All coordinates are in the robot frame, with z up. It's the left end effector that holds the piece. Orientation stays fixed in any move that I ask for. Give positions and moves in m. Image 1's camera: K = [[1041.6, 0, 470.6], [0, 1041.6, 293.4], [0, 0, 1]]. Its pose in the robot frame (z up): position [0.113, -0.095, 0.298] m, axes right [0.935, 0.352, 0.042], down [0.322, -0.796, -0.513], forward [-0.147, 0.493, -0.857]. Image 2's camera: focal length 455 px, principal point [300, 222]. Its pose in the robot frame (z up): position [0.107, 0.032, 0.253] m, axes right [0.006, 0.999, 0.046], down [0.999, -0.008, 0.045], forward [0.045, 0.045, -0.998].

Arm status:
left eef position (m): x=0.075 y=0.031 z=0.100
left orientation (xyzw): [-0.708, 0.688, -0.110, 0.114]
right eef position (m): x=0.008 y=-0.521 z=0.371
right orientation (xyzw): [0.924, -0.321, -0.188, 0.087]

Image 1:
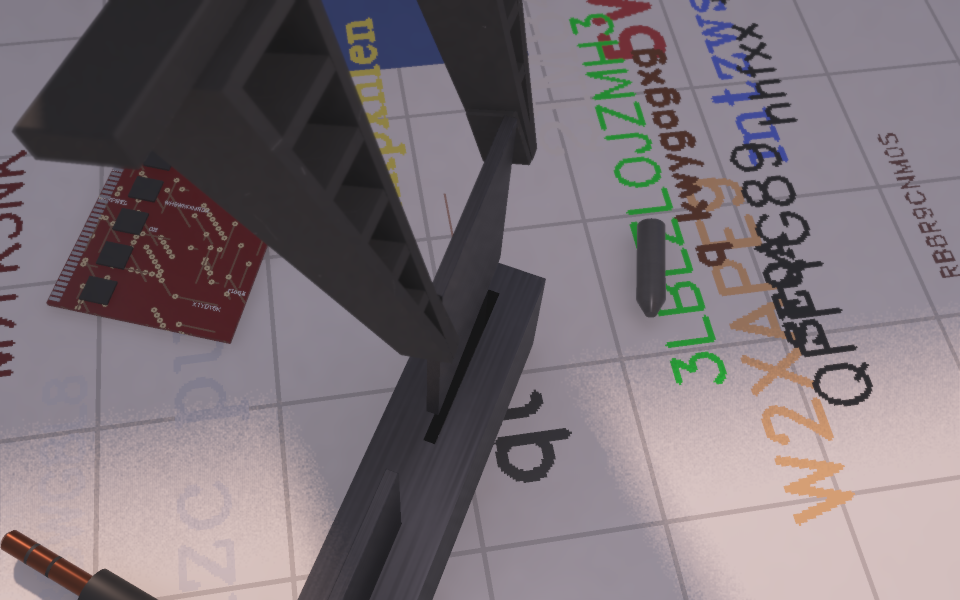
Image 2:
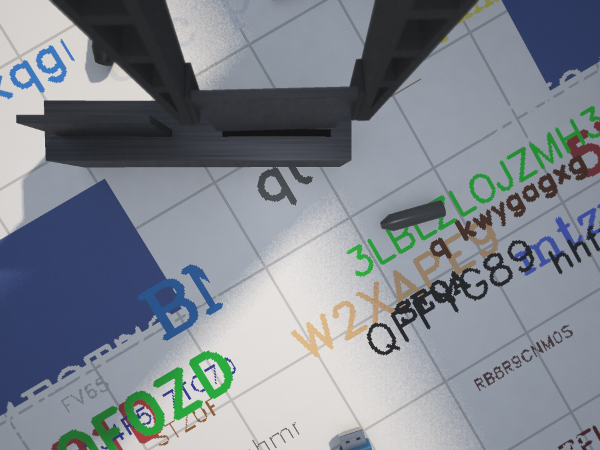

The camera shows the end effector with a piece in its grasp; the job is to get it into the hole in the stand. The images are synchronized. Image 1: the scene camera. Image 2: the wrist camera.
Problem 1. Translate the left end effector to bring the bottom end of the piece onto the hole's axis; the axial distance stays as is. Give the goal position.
x=0.075 y=0.031 z=0.100
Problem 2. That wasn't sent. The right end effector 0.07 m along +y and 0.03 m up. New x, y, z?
x=0.008 y=-0.451 z=0.401
